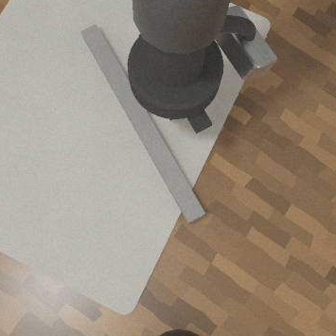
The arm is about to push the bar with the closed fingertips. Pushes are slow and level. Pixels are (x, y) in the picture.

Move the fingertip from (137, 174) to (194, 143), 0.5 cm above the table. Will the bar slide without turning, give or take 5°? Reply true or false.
false
